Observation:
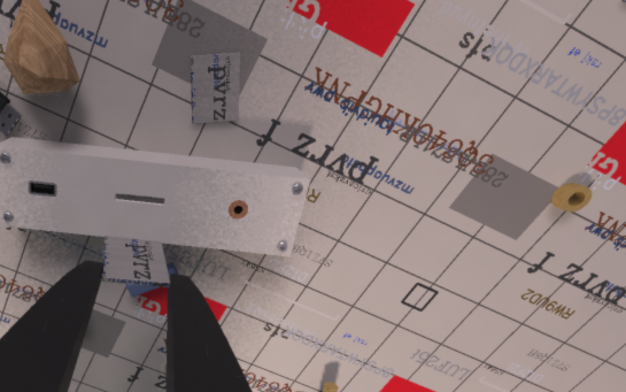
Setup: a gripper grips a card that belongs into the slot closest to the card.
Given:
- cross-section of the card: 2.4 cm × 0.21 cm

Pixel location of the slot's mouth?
(140, 199)

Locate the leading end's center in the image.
(132, 240)

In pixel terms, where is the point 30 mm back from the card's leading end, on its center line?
(136, 279)

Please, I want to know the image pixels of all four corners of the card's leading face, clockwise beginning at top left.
(104, 235), (161, 241), (160, 245), (104, 240)

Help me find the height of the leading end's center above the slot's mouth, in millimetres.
41.8 mm

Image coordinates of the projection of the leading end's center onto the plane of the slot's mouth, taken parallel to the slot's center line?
(139, 208)

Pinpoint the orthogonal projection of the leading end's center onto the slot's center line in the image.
(133, 229)

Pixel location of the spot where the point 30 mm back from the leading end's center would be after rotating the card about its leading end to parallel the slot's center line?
(126, 274)

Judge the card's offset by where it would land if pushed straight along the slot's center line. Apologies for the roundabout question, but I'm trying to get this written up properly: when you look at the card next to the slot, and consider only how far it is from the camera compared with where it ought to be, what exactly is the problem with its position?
It's too far from the camera

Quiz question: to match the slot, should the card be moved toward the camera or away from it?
Toward it

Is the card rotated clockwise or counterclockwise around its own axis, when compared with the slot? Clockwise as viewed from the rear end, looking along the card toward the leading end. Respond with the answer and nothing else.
Clockwise

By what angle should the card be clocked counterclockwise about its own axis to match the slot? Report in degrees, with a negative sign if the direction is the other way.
+3

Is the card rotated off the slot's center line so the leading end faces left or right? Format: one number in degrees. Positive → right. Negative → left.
-8

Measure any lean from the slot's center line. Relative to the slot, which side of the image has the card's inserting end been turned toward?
Left

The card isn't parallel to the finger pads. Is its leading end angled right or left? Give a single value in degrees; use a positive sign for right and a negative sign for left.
-8

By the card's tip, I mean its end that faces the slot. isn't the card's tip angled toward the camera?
yes
